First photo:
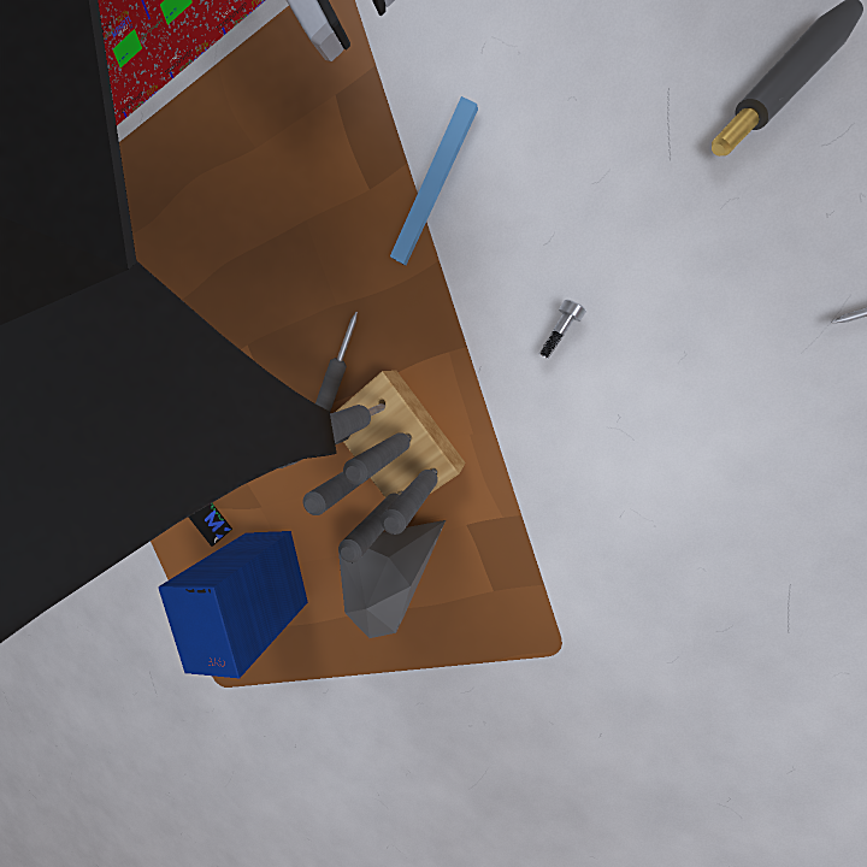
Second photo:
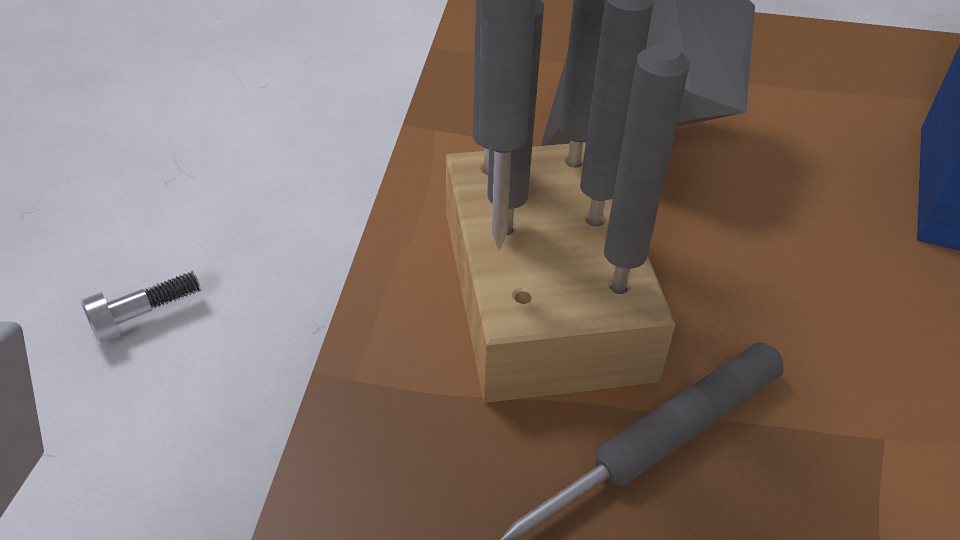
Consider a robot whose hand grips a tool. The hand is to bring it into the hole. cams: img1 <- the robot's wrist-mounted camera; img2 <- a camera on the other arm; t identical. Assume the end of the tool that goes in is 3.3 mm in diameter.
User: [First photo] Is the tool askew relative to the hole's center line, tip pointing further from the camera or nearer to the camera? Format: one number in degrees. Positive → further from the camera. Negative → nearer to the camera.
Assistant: 1
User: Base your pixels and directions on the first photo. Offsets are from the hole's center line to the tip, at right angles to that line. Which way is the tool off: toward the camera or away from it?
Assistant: Toward the camera, 6.3 mm.
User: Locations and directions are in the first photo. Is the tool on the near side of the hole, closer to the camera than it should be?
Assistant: Yes
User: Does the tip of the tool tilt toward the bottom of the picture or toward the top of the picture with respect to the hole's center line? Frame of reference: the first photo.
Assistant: Up
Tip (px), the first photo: (385,405)
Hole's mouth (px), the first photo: (381,403)
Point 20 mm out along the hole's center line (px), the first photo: (364,408)
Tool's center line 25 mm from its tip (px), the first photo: (364,414)
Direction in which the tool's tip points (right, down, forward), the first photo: [0.22, -0.23, 0.95]
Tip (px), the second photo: (499,249)
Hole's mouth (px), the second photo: (523,295)
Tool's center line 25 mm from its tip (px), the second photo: (502,155)
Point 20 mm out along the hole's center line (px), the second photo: (529,230)
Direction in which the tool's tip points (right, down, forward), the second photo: [-0.01, 0.72, 0.69]
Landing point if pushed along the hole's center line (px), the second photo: (497,285)
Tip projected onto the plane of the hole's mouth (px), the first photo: (393,403)
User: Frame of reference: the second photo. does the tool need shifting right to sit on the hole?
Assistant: yes
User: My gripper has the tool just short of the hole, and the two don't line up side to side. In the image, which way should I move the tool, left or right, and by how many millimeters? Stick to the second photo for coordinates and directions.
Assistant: Right, 6.0 mm
